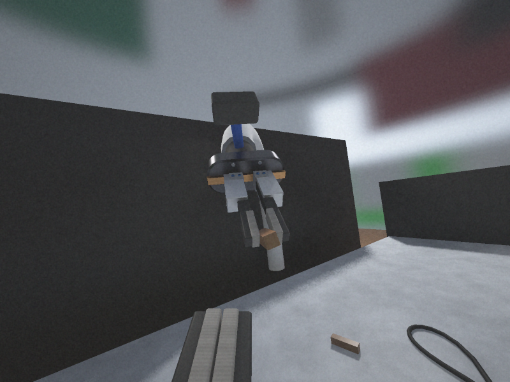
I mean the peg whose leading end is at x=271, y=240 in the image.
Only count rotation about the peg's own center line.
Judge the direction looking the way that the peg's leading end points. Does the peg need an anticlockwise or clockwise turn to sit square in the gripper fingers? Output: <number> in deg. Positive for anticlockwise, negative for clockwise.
14
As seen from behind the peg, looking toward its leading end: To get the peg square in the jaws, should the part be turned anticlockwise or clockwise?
anticlockwise
